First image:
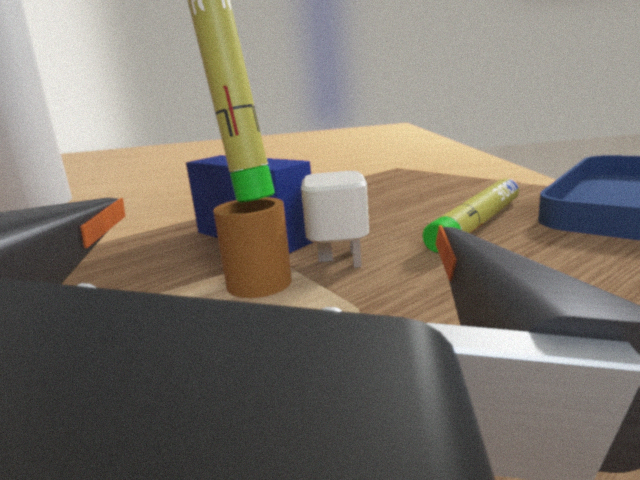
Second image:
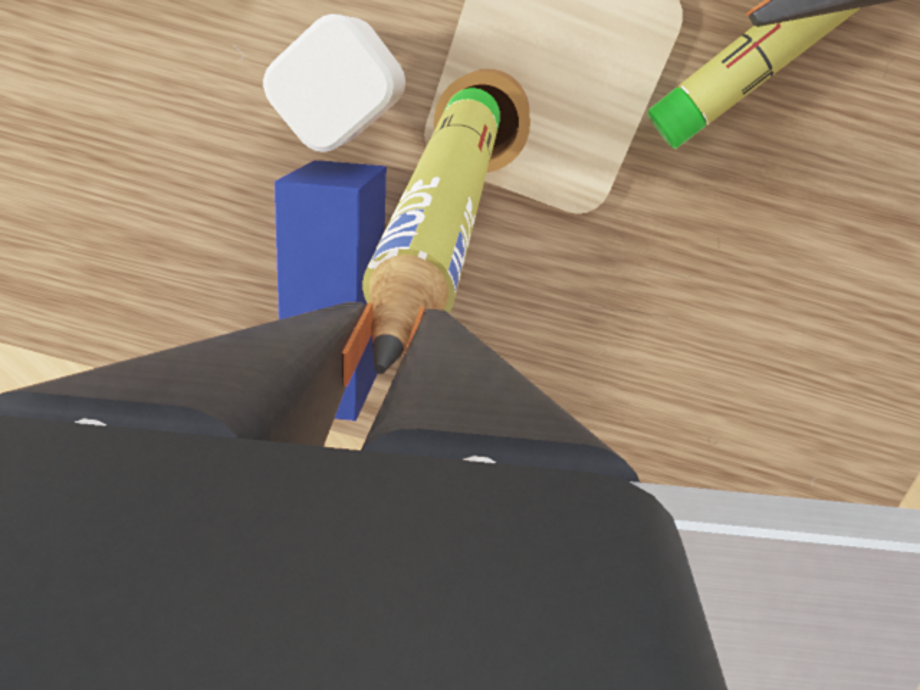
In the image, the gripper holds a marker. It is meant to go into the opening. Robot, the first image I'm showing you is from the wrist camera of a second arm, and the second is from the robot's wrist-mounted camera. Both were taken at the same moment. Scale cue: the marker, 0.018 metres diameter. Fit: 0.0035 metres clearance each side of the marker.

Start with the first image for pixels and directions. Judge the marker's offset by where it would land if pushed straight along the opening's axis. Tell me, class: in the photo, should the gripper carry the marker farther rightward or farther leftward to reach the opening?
It should carry it farther leftward.
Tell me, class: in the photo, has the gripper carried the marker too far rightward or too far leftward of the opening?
It has carried it too far rightward.
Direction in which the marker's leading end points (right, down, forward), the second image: [0.12, -0.55, 0.83]
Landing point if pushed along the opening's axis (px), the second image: (473, 114)
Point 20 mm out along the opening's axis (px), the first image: (242, 163)
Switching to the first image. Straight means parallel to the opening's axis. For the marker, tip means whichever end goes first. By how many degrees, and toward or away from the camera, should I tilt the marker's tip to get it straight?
10 degrees, away from the camera.
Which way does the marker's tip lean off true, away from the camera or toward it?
Toward
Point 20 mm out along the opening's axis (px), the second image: (478, 129)
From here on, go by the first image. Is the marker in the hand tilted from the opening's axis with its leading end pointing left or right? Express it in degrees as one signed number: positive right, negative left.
6
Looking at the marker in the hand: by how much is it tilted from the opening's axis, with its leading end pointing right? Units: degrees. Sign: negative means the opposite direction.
6
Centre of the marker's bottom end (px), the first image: (256, 198)
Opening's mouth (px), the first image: (248, 206)
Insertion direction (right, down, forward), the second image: [0.08, -0.38, 0.92]
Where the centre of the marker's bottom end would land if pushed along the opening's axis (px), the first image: (257, 205)
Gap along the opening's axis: 3.2 mm
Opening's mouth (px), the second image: (481, 123)
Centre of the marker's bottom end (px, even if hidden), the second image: (472, 115)
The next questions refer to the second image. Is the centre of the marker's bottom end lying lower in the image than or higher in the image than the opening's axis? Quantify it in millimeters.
2.8 mm higher
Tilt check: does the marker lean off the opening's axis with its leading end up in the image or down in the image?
Up
